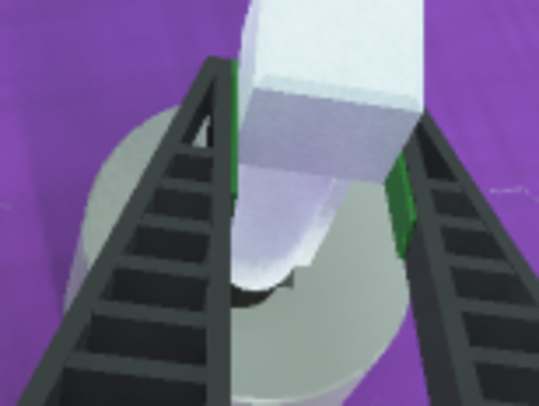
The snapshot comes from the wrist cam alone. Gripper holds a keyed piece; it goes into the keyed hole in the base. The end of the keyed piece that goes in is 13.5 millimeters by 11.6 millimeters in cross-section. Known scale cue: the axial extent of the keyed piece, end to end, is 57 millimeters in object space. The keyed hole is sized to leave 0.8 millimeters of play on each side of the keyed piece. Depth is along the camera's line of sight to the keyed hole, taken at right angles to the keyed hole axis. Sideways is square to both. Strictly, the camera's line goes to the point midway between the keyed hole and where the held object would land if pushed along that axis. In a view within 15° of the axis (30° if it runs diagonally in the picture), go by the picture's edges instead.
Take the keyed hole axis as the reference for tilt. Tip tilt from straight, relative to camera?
5° away from the camera.
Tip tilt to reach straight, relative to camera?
5° toward the camera.
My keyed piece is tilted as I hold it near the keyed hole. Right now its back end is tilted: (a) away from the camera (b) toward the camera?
b
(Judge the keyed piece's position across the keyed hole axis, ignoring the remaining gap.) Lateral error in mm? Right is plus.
1.3 mm
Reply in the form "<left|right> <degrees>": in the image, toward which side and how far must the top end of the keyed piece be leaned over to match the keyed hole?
right 2
